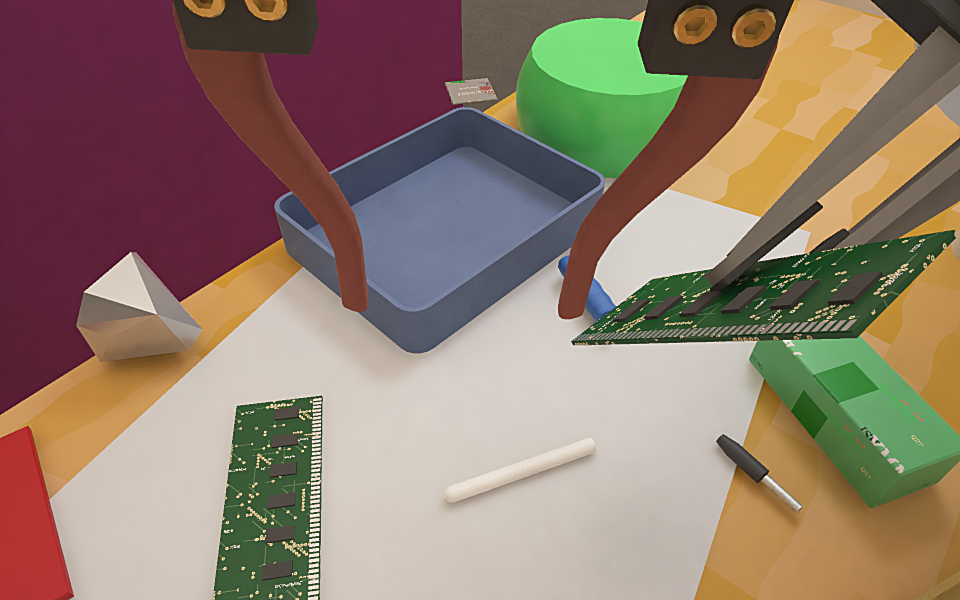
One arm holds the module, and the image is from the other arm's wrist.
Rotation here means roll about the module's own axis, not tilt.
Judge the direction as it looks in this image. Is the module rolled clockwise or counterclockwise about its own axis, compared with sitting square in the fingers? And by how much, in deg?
clockwise, 22 degrees
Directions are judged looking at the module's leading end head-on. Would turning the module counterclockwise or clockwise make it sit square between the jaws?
counterclockwise
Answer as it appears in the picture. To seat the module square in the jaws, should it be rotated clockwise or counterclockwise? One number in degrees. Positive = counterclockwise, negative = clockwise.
22
